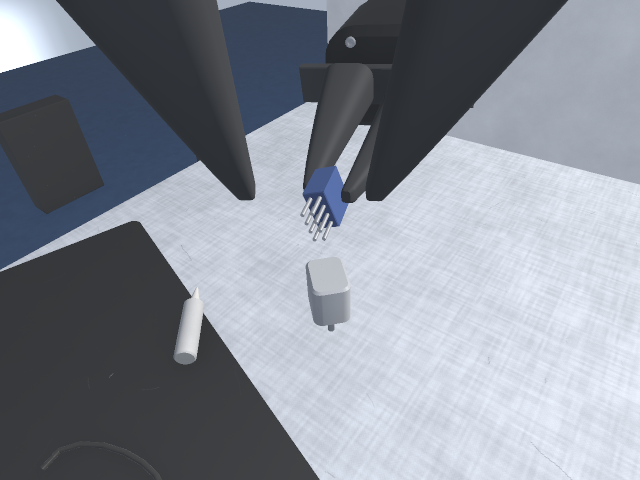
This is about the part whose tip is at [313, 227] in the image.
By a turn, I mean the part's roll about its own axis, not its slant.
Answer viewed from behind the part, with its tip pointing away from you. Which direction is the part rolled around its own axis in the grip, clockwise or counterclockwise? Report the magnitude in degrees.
15 degrees clockwise
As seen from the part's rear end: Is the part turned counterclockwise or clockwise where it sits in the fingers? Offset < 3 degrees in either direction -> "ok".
clockwise
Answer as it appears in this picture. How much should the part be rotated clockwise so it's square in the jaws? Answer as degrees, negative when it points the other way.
+15
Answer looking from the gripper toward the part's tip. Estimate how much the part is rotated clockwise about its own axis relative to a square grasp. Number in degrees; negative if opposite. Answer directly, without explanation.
+15
